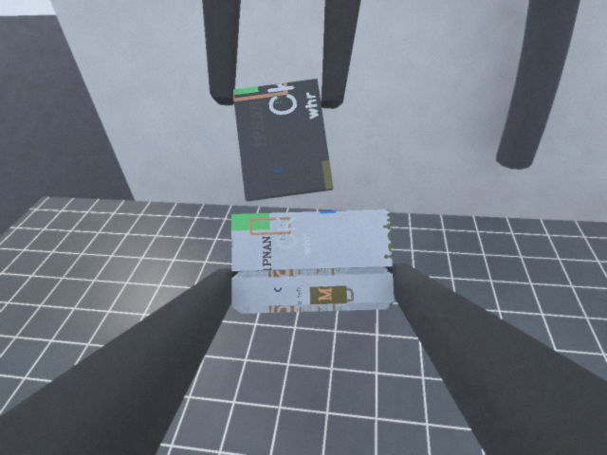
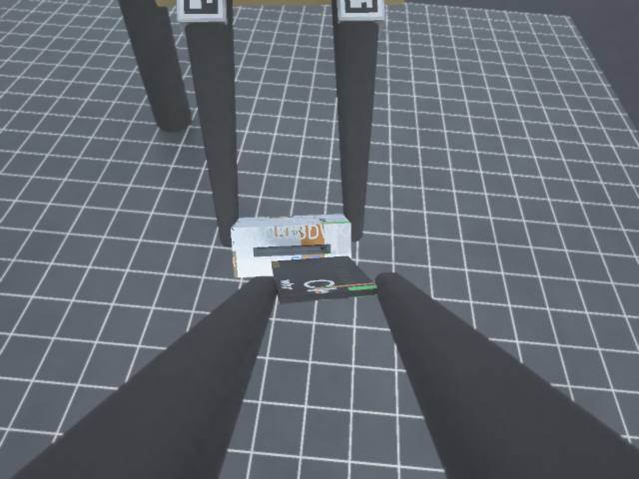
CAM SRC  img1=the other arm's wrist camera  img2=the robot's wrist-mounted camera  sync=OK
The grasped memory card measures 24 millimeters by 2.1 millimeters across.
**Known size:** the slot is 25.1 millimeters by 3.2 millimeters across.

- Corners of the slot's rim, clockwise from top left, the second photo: (253, 247), (330, 244), (331, 253), (253, 257)
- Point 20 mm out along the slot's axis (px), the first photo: (308, 144)
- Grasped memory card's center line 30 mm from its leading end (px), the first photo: (276, 92)
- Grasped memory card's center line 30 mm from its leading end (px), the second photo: (328, 292)
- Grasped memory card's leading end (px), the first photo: (289, 195)
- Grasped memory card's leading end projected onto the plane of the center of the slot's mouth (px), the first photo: (290, 219)

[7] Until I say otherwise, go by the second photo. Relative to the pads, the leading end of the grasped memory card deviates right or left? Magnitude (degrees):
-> Left, 9.8 degrees

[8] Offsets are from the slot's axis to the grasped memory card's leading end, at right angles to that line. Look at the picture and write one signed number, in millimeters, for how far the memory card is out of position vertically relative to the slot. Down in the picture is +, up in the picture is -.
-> +2 mm

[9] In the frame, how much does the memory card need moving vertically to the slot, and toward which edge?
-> 2 mm, toward the top edge
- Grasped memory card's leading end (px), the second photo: (310, 261)
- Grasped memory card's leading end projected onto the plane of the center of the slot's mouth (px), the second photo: (309, 256)
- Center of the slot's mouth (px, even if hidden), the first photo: (310, 217)
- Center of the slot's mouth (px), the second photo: (292, 250)

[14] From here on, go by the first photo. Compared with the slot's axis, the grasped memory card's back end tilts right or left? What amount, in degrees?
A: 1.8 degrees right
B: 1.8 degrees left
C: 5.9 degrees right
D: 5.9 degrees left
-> D

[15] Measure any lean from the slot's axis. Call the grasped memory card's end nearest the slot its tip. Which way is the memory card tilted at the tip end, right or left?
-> Right
